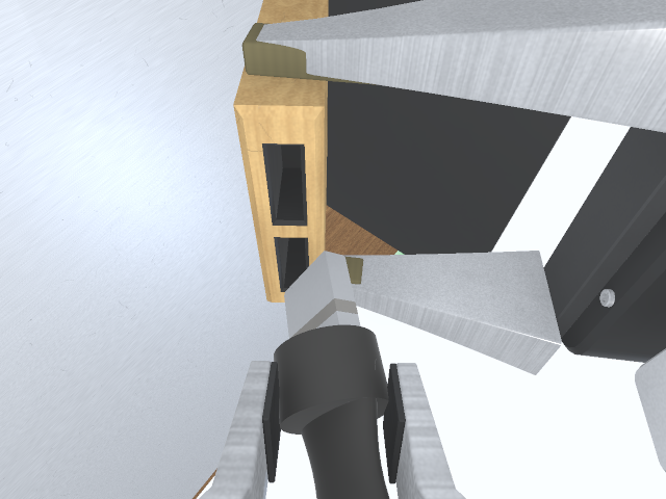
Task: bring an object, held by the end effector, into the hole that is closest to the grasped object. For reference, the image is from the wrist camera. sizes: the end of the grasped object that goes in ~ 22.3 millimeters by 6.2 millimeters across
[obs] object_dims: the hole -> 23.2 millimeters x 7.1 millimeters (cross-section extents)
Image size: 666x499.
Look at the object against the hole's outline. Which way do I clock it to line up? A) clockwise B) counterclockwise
B
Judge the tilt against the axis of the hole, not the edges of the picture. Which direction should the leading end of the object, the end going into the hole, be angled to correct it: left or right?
right
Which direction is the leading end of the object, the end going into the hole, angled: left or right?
left
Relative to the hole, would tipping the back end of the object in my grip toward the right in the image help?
No
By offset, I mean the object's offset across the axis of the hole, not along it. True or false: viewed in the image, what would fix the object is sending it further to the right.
False
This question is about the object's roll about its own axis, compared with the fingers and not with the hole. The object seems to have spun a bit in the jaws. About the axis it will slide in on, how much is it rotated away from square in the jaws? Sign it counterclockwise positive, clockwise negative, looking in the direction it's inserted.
-32.1°
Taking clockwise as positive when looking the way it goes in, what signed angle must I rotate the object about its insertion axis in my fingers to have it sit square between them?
-32.1°
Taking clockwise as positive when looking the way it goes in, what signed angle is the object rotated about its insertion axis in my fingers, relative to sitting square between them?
32.1°
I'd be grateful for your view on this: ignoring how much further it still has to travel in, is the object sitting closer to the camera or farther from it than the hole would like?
closer
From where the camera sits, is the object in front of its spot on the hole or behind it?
in front
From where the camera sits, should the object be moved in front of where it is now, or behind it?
behind
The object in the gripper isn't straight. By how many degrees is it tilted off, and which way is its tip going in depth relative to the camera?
4.5°, tip toward the camera
